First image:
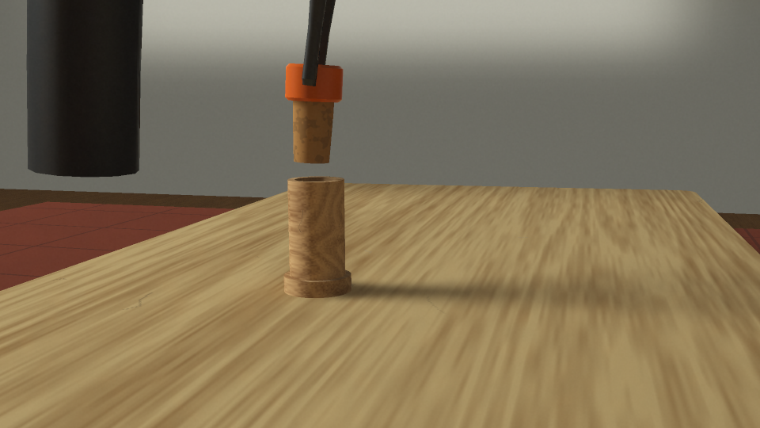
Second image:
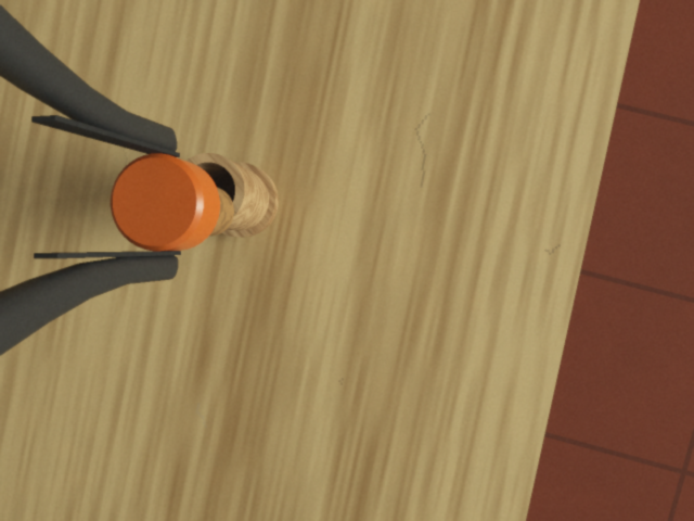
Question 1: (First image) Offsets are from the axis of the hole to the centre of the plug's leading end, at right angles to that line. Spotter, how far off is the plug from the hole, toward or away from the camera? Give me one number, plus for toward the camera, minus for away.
-6 mm

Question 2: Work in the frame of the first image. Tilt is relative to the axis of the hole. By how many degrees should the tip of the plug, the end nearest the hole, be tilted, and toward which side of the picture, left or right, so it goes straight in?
3° to the right

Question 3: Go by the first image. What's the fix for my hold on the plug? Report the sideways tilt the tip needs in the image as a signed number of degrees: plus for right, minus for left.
3°

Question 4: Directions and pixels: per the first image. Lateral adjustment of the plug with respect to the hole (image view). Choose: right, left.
Right
